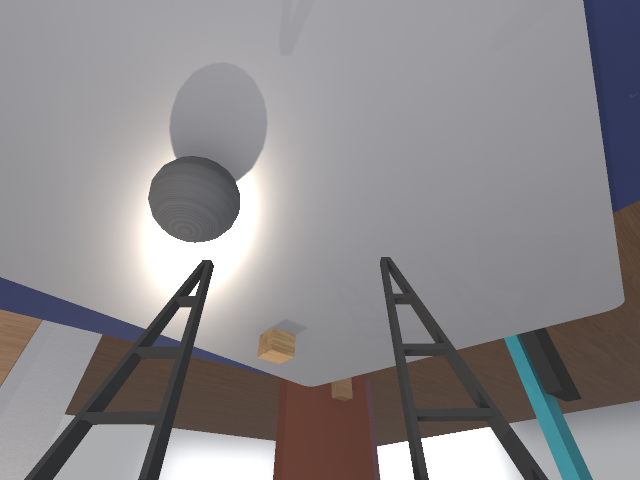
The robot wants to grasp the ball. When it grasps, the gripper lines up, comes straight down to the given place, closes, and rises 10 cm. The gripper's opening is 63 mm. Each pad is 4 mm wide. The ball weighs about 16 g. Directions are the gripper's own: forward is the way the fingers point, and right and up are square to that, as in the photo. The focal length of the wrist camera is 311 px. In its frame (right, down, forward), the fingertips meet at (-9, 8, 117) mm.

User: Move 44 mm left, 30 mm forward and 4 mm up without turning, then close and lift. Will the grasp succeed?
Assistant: Yes.

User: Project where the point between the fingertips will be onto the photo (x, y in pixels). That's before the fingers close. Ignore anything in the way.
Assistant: (195, 201)

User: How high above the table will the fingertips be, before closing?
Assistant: 19 mm

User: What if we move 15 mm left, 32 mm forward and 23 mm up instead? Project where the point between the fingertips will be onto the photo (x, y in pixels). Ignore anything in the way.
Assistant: (256, 161)

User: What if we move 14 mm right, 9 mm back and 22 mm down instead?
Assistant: (334, 312)

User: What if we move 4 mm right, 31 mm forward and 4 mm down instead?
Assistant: (308, 211)

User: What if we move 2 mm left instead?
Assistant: (290, 261)

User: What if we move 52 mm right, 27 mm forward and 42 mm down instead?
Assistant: (401, 268)

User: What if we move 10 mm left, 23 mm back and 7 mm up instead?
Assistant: (260, 308)

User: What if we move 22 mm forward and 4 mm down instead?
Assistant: (299, 227)
